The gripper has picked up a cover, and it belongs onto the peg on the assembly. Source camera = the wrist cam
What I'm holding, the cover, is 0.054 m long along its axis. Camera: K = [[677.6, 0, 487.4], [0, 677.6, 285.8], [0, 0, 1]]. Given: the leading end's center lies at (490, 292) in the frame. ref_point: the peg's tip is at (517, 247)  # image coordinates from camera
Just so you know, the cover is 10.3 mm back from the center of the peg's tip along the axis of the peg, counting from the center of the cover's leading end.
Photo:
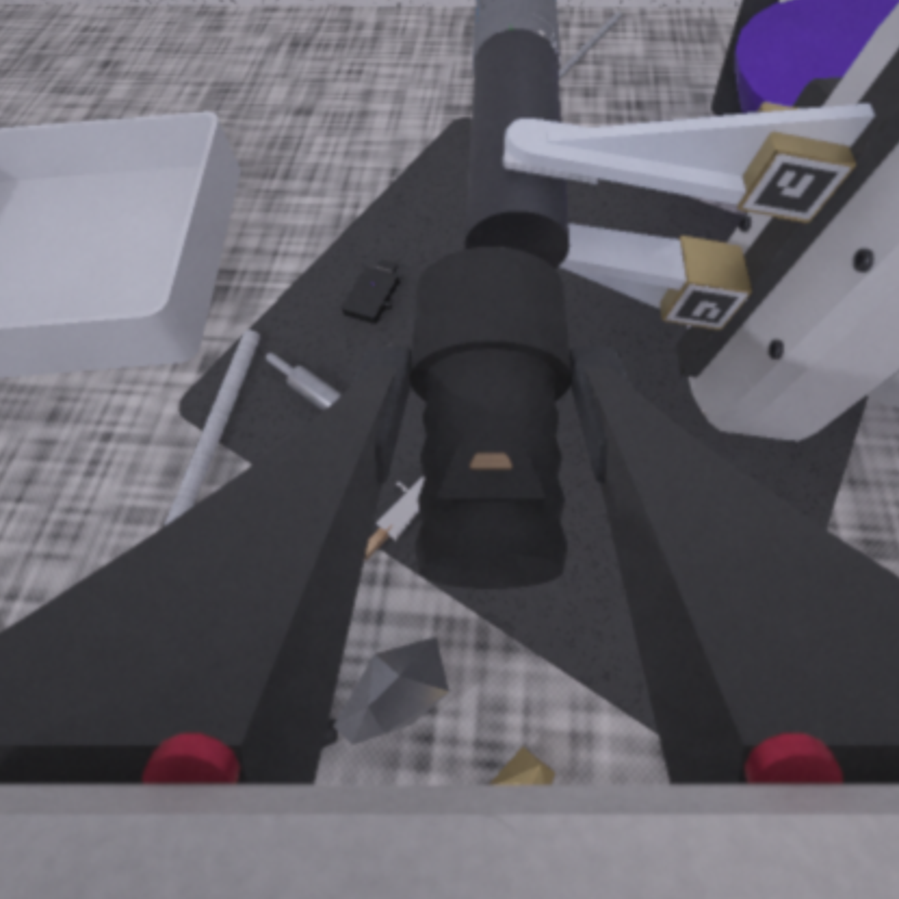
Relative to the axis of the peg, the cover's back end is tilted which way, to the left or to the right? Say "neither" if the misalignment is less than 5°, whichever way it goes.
neither
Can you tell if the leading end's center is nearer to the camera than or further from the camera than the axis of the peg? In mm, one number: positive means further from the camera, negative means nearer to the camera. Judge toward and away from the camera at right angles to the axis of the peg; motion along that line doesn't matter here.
2
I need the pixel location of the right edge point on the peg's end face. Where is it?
(570, 248)
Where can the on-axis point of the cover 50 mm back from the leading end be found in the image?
(491, 544)
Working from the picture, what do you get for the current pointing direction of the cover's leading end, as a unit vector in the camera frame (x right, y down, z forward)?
[0.00, -0.81, 0.59]
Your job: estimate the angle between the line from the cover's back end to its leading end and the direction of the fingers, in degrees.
36.7°
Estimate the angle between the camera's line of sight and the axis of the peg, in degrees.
49.1°
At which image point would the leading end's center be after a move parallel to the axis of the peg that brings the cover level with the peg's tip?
(491, 254)
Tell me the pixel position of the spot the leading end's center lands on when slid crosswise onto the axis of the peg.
(517, 286)
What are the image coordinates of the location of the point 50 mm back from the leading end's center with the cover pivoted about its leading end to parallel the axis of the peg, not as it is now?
(484, 541)
